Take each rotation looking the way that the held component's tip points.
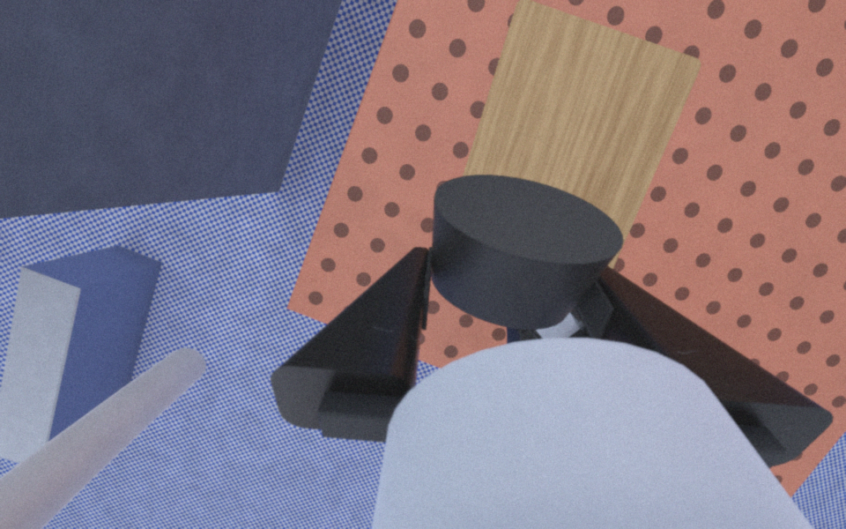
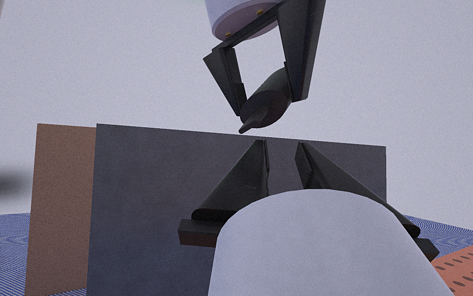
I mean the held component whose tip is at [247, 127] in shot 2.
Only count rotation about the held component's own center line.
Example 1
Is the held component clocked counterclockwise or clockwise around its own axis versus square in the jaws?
Clockwise
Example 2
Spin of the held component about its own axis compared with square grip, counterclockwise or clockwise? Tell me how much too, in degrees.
Clockwise, 16°
